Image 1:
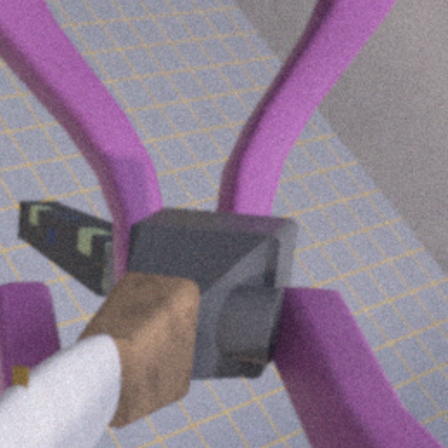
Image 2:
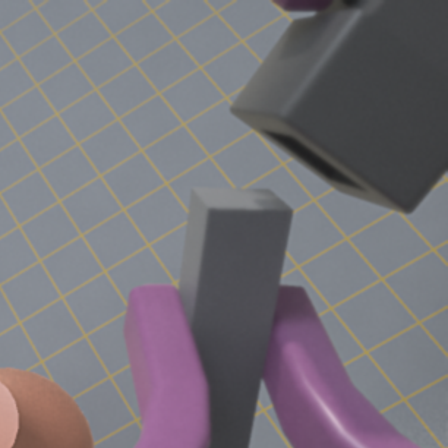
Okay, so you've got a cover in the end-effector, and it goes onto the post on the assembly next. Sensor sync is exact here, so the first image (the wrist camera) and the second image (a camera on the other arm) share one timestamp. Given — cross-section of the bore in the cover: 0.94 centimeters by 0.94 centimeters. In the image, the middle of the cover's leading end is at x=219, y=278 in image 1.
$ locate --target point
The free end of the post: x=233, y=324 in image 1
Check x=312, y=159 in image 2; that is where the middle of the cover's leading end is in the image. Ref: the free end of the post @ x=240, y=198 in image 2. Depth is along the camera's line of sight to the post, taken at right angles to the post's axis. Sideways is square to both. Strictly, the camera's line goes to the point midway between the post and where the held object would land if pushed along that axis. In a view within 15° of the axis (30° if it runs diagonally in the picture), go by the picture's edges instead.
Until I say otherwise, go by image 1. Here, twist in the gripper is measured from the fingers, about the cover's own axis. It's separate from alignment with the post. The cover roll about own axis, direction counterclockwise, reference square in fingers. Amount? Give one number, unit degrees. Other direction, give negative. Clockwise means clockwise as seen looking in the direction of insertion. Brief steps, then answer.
Across its leading end, its midline runs from x=152, y=270 to x=290, y=287
Square in the fingers, that would run from x=153, y=268 to x=290, y=290
So it's rolled about 2° counterclockwise
Final answer: 2

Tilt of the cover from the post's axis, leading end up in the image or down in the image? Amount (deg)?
up, 18°

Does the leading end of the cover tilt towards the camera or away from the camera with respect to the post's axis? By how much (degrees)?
away, 28°

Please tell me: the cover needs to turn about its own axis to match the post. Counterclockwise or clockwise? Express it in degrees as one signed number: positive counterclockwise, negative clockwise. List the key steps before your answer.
Across its leading end, its midline runs from x=152, y=270 to x=290, y=287
Matched to the post, that would run from x=152, y=270 to x=290, y=287
So it's rolled about 0°
Final answer: 0

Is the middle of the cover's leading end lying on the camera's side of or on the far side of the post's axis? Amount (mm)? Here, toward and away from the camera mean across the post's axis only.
camera's side, 6.7 mm

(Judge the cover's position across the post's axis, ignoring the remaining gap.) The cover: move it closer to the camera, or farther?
Farther

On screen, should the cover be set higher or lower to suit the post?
lower

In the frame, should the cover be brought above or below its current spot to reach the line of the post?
Below
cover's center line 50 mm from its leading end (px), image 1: x=53, y=424
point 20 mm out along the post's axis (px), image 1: x=301, y=361
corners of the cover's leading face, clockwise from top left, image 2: x=225, y=109, x=277, y=117, x=414, y=218, x=339, y=192
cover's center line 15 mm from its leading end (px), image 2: x=420, y=20
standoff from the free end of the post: 5.7 mm
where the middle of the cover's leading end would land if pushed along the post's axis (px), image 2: x=301, y=216
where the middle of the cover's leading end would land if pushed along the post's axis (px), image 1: x=203, y=272

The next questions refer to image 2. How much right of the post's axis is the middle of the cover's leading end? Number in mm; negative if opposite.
6.3

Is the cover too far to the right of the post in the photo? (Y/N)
Y
